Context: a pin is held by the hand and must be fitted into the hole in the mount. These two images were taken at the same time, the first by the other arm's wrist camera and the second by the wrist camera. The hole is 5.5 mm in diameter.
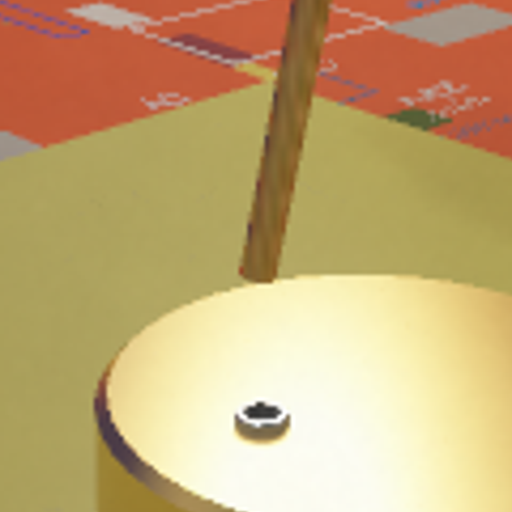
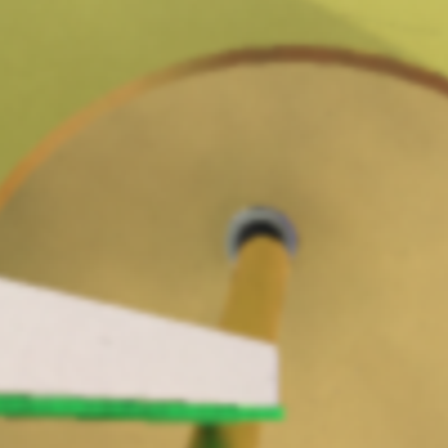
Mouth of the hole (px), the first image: (262,411)
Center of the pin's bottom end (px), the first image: (257,276)
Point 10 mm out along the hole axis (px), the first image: (263,349)
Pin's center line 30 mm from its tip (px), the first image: (297,70)
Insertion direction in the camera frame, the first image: [-0.03, 0.90, 0.43]
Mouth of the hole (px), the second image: (259,243)
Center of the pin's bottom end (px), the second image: (263,263)
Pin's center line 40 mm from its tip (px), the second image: (229,417)
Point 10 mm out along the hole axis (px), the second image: (252,254)
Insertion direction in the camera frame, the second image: [0.05, -0.25, 0.97]
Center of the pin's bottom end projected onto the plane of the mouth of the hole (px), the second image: (277,240)
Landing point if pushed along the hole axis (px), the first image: (254,406)

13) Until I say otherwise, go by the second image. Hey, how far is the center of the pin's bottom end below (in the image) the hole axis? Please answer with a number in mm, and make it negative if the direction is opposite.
-0.4

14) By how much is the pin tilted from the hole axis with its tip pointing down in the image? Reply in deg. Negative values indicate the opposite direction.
-10

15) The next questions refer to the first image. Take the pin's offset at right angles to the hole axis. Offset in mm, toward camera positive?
-1.6 mm

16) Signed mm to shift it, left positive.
-1.1 mm

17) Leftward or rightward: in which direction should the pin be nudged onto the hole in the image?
Rightward
